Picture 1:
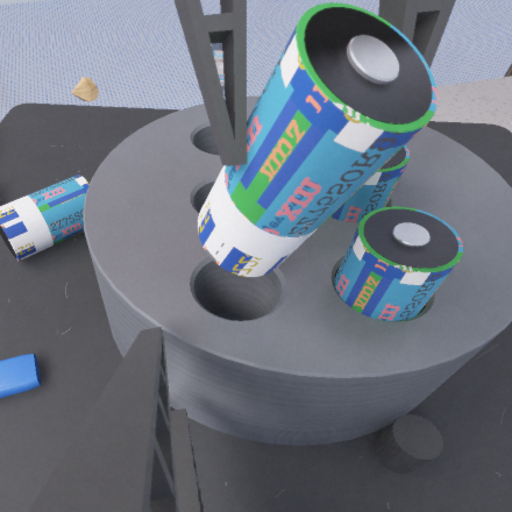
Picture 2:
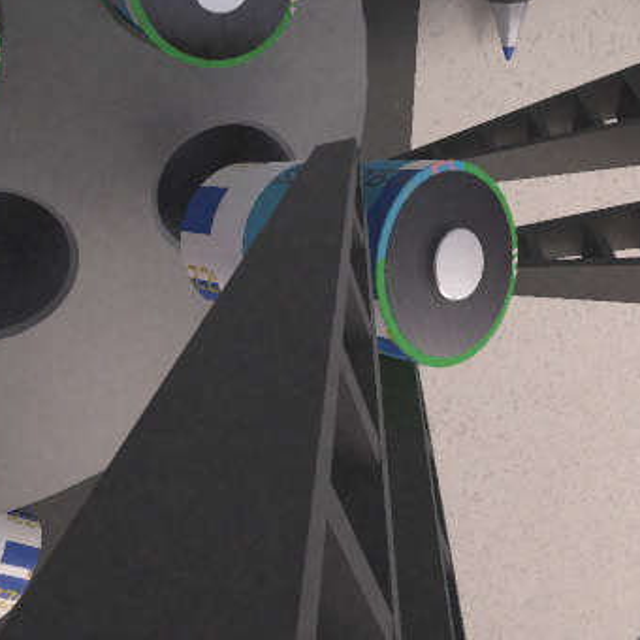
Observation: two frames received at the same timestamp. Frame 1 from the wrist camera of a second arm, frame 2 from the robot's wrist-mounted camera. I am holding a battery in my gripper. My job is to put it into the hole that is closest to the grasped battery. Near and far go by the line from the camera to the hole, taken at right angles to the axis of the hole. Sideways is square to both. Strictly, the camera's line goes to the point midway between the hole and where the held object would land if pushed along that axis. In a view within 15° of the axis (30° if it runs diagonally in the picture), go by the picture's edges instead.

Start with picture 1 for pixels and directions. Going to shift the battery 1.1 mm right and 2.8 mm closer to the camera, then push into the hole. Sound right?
Not yet. Swing the battery's rear end 19° left and 14° farther from the camera, pivoting on its tip. Then make that move, and push it straight in.
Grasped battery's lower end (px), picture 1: (242, 234)
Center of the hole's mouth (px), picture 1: (238, 283)
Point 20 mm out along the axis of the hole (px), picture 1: (244, 242)
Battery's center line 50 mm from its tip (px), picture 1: (335, 110)
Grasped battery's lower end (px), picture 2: (249, 237)
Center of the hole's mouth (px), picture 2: (229, 193)
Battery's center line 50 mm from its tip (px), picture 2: (406, 257)
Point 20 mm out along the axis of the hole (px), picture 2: (259, 228)
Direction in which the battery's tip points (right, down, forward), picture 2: [-0.67, -0.02, 0.74]
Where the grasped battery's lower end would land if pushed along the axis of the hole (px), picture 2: (218, 198)
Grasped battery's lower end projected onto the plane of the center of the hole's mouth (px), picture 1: (236, 278)
